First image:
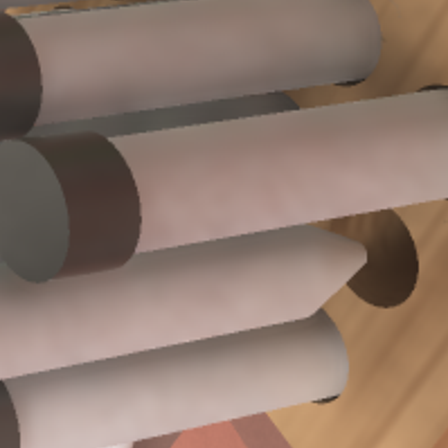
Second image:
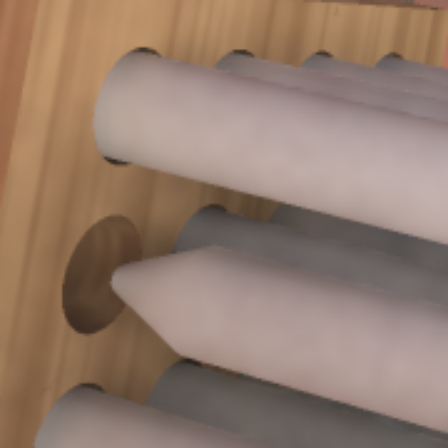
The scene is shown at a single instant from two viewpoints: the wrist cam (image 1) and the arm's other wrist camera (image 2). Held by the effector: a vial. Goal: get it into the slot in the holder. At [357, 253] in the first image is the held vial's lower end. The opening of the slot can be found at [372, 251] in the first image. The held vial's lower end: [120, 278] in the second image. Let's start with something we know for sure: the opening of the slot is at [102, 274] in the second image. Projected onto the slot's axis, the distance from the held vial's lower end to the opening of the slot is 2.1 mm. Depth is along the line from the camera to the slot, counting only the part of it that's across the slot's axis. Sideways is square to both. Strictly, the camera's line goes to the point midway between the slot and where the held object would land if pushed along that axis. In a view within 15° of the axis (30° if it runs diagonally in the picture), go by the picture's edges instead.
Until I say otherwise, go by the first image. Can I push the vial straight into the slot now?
Yes. It's lined up and straight, so push it straight in.
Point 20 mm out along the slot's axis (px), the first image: [236, 277]
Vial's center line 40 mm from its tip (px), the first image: [70, 307]
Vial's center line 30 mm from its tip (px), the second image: [364, 345]
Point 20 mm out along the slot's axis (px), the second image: [260, 319]
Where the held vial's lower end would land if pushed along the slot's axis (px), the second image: [104, 273]
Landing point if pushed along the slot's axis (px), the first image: [371, 250]
